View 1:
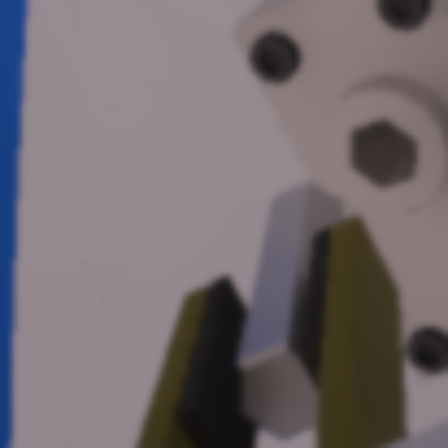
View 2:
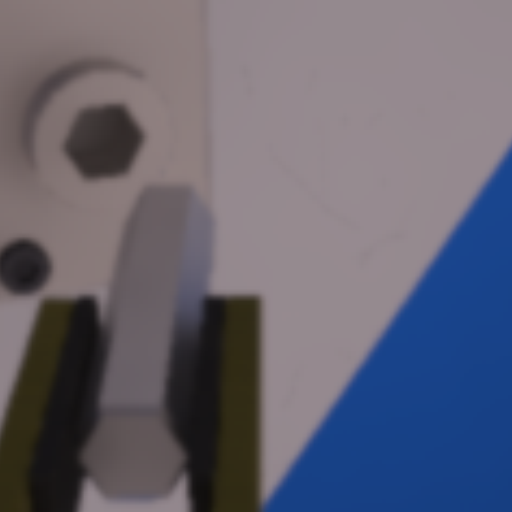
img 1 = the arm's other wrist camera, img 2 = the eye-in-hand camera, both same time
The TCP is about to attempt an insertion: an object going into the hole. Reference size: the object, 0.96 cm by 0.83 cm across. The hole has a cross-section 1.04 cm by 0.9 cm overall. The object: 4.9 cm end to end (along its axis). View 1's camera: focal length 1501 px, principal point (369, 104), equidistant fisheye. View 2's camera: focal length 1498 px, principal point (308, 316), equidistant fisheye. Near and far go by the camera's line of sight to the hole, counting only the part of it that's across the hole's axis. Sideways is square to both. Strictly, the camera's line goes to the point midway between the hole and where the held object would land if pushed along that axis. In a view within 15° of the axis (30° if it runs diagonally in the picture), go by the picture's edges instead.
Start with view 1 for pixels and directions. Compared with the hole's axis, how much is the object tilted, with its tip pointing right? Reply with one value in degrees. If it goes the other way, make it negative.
-9
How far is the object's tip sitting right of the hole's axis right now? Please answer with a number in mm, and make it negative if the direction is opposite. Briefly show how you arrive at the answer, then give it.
Tip at (307, 217), hole at (383, 154)
Gap along the axis ≈ 21.8 mm
Pushed straight in, it lands at (364, 142)
Its miss has a component of 21.9 px left
Scale that way ≈ 7.79 px/mm
Offset = 21.9 / 7.79 = 2.8 mm
Answer: -2.8
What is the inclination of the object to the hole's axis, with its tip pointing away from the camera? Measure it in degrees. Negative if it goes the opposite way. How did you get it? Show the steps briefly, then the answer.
Tip at (307, 217)
30 mm back along its center line: (295, 313)
If it were straight, that would be at (206, 351)
The difference has a component of 71.9 px towards the camera
At about 7.92 px/mm, that's 71.9 / 7.92 = 9.1 mm
Its back end leans asin(9.1 / 30) = 18° that way, so its tip points away from the camera
Answer: 18
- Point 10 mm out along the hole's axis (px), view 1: (359, 187)
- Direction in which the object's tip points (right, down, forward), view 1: [0.00, -0.24, 0.97]
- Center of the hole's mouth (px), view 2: (104, 142)
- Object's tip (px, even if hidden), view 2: (170, 219)
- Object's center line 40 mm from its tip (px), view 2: (141, 401)
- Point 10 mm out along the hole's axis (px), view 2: (126, 167)
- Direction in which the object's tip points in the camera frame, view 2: [-0.02, -0.43, 0.90]
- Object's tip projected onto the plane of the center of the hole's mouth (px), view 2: (118, 159)
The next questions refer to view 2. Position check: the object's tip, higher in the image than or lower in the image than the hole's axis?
Lower
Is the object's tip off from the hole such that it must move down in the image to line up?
No
